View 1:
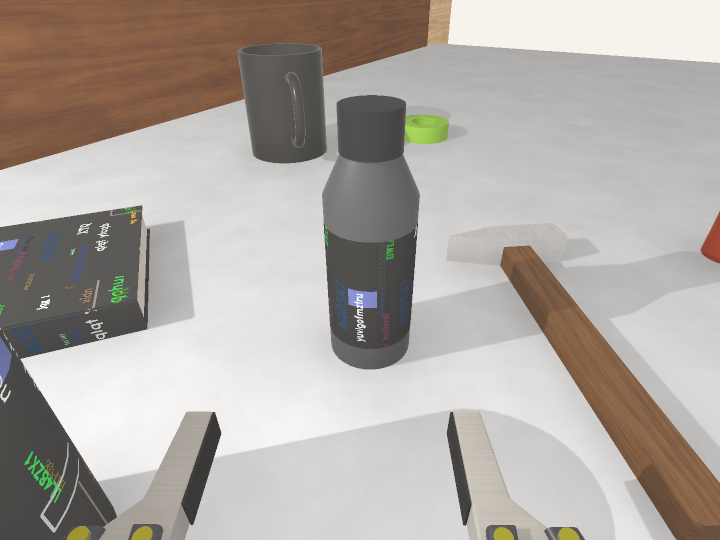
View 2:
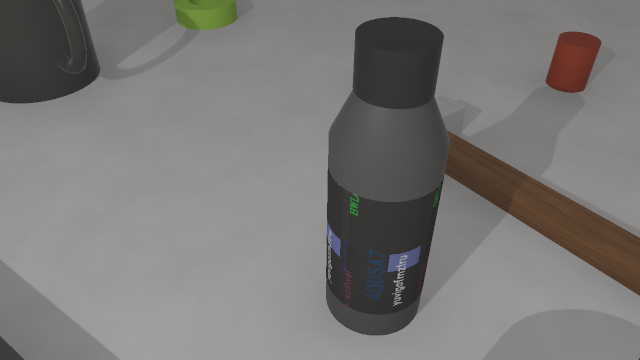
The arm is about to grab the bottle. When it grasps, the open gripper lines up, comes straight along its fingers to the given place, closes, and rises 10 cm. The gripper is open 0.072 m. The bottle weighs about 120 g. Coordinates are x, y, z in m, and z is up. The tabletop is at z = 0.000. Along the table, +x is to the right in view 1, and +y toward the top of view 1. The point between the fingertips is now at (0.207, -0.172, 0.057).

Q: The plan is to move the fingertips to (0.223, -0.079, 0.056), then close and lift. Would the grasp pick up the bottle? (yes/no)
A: yes

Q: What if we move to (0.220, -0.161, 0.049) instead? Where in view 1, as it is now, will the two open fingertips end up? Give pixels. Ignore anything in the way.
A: (267, 410) and (477, 410)

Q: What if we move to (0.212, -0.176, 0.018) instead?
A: (250, 502) and (453, 502)
